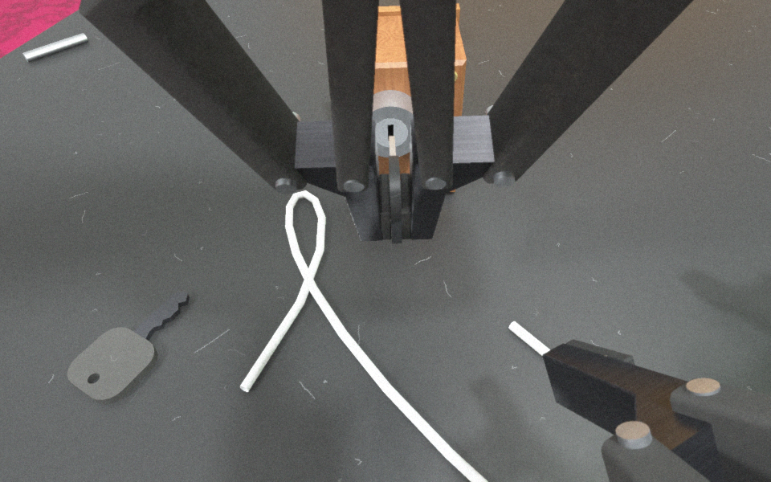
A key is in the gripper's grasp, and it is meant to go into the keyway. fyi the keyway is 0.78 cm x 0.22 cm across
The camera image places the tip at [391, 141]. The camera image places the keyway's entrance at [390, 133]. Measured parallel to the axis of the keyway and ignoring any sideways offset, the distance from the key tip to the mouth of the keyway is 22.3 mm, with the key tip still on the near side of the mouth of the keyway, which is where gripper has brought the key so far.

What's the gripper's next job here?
Tilt the key's rear end 6° away from the camera, pivoting on its tip. Move the key 12.3 mm away from the camera. Then push it straight in.
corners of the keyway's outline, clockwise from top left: [387, 124], [393, 124], [393, 141], [388, 141]
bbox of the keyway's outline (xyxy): [387, 124, 393, 141]
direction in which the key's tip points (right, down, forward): [-0.02, -0.65, 0.76]
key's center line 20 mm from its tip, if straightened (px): [392, 179]
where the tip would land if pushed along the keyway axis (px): [390, 105]
